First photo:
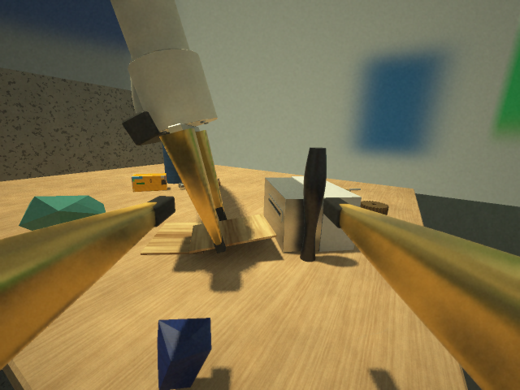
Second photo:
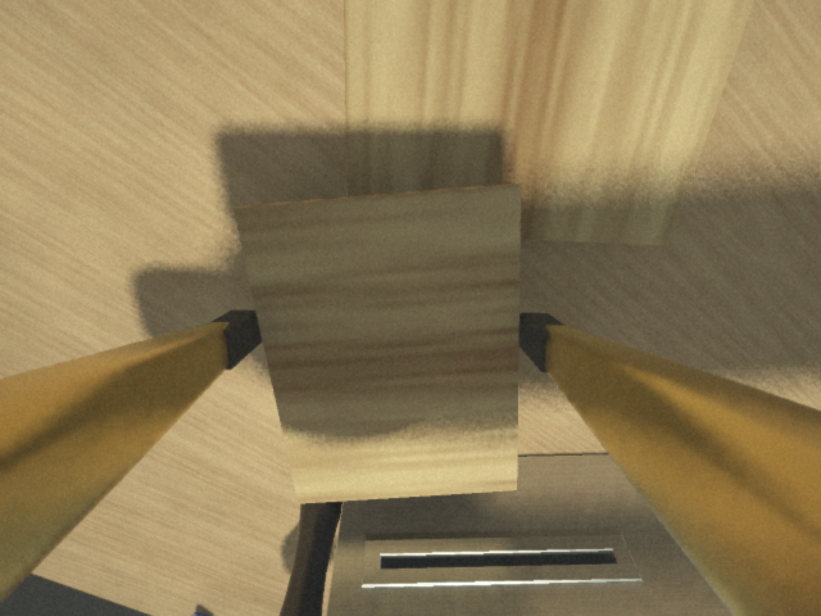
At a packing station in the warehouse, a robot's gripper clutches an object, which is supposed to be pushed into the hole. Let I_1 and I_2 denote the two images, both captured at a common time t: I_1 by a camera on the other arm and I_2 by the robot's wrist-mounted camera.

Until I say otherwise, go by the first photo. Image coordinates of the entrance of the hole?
(273, 206)
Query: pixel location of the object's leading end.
(268, 224)
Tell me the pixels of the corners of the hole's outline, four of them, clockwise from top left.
(268, 197), (280, 213), (280, 216), (268, 200)
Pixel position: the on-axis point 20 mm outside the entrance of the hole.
(258, 206)
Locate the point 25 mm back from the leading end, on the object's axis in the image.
(248, 227)
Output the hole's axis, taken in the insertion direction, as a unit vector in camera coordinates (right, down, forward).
[0.99, -0.01, 0.16]
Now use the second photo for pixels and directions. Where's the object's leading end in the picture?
(406, 494)
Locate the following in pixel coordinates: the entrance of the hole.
(497, 558)
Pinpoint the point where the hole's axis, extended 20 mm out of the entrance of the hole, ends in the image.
(502, 514)
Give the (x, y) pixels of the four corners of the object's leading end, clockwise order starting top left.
(301, 498), (513, 485), (515, 490), (299, 504)
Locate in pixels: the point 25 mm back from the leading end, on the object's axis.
(400, 427)
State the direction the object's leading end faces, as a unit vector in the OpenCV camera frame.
[0.08, 0.93, 0.36]
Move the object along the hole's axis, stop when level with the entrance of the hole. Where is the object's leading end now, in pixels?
(407, 518)
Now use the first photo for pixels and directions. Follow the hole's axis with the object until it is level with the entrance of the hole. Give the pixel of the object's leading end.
(278, 223)
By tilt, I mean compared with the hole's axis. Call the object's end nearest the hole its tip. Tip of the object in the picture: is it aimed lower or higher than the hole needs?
higher
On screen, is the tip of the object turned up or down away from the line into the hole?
up
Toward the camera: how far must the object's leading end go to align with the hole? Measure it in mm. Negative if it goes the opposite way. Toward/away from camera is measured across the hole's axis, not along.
-20.1
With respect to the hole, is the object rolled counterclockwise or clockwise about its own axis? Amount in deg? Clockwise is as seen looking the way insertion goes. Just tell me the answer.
0°
